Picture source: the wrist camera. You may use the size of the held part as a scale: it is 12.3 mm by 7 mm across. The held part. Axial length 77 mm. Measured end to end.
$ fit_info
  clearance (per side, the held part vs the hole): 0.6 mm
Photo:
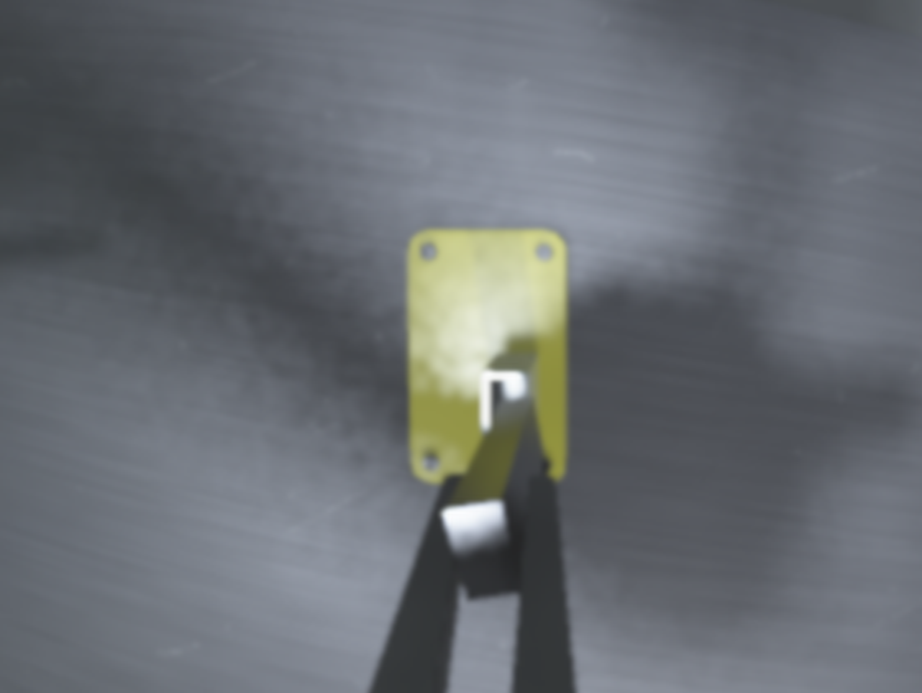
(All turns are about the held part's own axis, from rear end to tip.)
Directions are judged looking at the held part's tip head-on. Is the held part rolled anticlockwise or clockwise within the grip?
clockwise

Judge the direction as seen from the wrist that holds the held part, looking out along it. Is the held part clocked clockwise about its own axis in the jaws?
no

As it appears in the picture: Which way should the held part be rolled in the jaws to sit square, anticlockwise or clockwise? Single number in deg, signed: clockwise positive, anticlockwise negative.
11
